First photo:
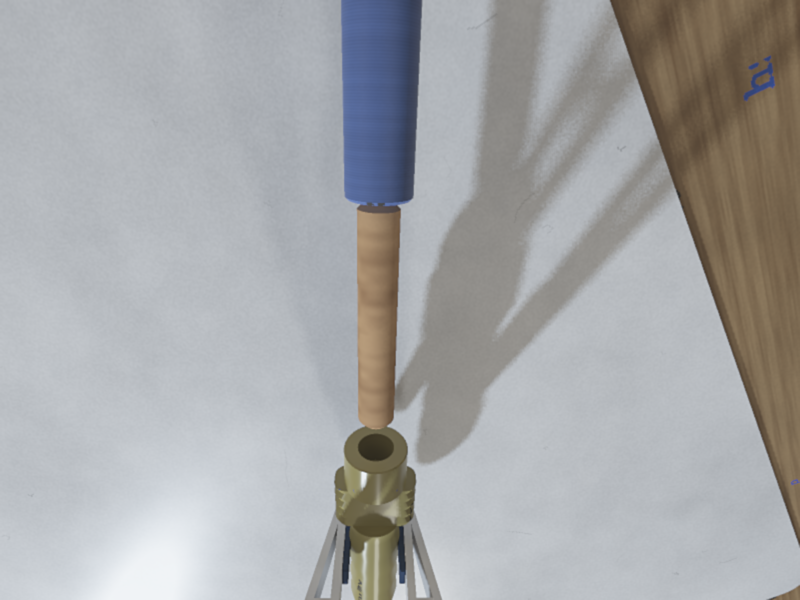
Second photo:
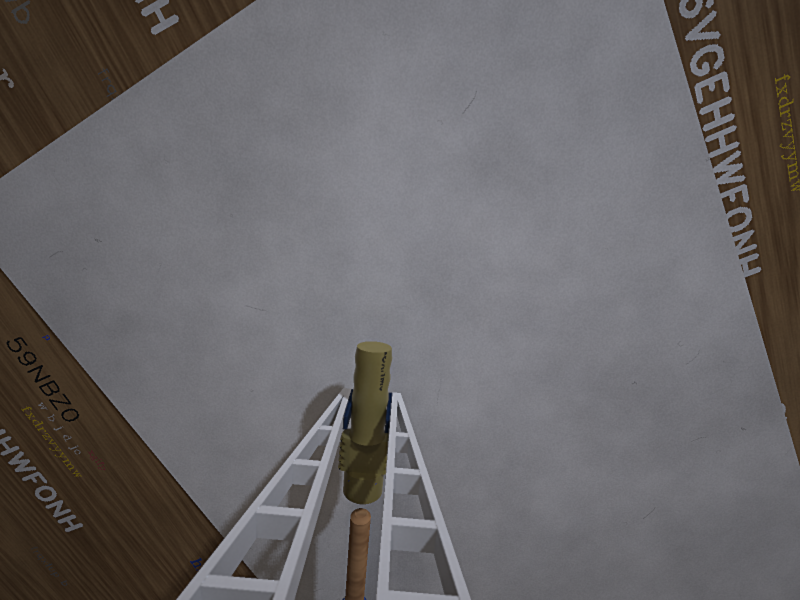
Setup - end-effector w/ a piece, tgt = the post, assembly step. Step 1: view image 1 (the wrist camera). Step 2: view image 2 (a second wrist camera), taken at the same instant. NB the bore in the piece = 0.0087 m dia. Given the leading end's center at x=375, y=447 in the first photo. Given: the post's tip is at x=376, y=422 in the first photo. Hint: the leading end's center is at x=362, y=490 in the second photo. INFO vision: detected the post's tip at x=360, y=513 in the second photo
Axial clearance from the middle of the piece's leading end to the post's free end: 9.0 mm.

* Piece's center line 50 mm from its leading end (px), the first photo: x=373, y=571
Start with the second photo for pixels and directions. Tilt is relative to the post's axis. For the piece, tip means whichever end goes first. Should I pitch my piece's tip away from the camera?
Yes.
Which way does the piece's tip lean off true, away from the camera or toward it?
Toward
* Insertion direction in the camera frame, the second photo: [-0.09, 0.96, 0.27]
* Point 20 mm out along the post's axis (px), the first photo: x=375, y=487
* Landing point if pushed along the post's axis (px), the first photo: x=376, y=416
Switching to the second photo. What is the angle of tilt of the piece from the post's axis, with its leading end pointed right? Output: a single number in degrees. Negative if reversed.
0
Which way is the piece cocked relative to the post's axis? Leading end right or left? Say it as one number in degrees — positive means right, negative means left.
0
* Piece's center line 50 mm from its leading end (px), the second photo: x=372, y=370
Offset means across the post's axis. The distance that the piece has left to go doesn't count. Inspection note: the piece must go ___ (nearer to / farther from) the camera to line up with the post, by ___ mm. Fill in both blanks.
Nearer to, 2.0 mm
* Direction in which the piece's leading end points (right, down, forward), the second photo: [-0.09, 0.98, 0.20]
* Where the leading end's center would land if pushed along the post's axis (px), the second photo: x=361, y=508
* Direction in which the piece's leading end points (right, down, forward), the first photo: [0.03, -0.88, -0.47]
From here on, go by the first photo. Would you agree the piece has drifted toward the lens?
No
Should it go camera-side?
Yes.
